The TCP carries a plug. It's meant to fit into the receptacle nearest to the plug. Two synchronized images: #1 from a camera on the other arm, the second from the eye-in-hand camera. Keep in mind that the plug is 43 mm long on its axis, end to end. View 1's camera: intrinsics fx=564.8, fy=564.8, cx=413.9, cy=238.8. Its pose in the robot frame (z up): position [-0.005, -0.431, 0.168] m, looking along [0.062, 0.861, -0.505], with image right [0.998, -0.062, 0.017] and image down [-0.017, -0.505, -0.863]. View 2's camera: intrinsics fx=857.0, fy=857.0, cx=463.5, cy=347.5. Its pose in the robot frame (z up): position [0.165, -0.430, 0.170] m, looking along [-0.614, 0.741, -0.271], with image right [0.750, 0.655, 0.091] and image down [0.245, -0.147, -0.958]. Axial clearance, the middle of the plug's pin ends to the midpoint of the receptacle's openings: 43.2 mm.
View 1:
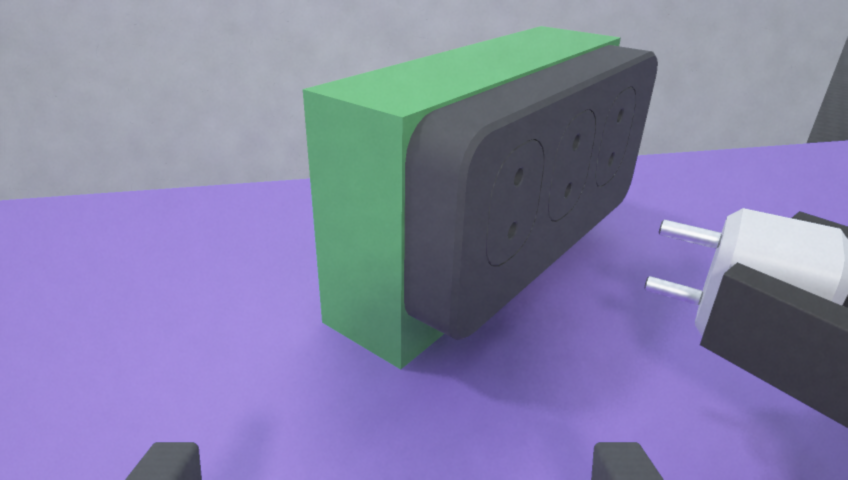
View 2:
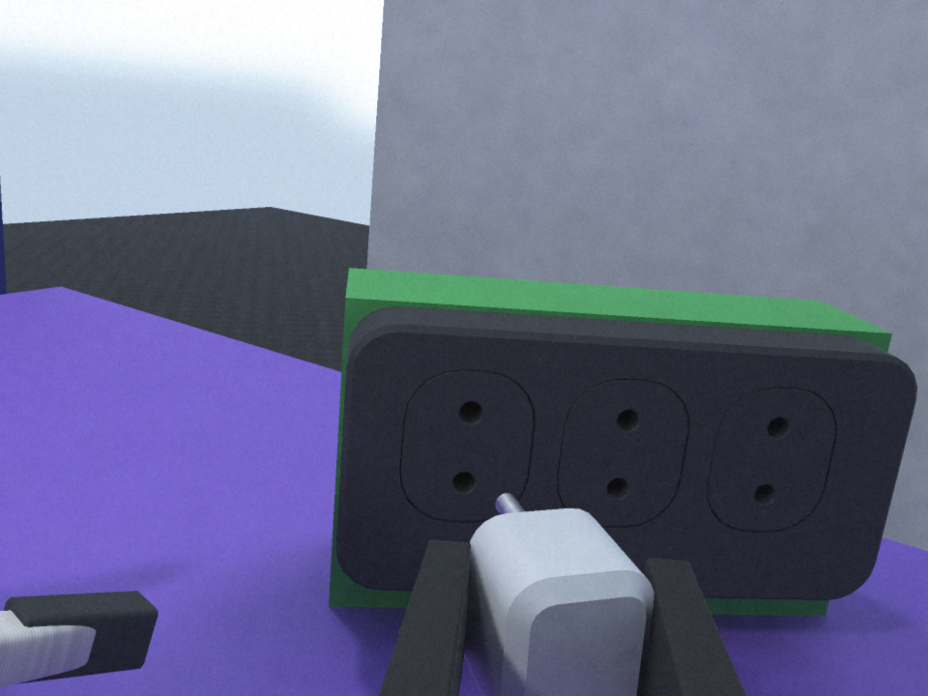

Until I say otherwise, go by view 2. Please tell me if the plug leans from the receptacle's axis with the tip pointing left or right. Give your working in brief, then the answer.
Tip at [501, 544]
30 mm back along its center line: [554, 629]
If it were straight, that would be at [527, 631]
The difference has a component of 26.9 px right
At about 5.8 px/mm, that's 26.9 / 5.8 = 4.6 mm
Its tail end leans asin(4.6 / 30) = 9° that way, so its tip points left
=> Left

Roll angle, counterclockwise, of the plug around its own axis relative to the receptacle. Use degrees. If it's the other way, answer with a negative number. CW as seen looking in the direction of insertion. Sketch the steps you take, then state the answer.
Across its tip, its midline runs from [492, 545] to [511, 543]
Matched to the receptacle, that would run from [492, 544] to [511, 543]
So it's rolled about 2° counterclockwise
=> +2

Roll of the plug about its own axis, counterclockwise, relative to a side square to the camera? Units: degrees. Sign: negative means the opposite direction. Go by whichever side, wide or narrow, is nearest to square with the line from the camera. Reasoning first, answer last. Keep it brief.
Across its tip, its midline runs from [492, 545] to [511, 543]
Square to the camera, that would run from [493, 549] to [510, 538]
So it's rolled about 32° clockwise
=> -32

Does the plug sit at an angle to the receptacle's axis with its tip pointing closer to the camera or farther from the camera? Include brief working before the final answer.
Tip at [501, 544]
30 mm back along its center line: [554, 629]
If it were straight, that would be at [527, 631]
The difference has a component of 7.5 px farther from the camera
At about 4.95 px/mm, that's 7.5 / 4.95 = 1.5 mm
Its tail end leans asin(1.5 / 30) = 3° that way, so its tip points closer to the camera
=> Closer

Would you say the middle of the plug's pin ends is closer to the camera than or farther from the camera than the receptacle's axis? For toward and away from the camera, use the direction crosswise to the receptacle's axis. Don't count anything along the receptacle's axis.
Farther

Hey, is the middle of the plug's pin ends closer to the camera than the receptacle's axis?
No

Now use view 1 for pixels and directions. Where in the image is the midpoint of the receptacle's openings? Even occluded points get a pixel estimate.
[516, 204]

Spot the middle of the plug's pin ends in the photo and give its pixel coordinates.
[652, 255]

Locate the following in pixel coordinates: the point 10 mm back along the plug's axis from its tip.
[690, 265]

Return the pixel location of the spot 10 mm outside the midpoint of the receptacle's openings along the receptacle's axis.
[544, 214]

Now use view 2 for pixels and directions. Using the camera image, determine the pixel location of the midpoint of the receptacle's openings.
[467, 448]

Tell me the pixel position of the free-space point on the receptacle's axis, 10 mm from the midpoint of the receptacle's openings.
[472, 464]

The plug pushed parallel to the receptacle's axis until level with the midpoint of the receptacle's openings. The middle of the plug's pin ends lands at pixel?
[476, 459]

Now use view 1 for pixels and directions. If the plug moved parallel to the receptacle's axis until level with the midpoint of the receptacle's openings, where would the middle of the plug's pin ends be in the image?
[519, 209]

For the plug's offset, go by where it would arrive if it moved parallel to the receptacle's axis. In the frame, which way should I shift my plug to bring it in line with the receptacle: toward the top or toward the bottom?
top

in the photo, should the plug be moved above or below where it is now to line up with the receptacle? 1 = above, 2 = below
1
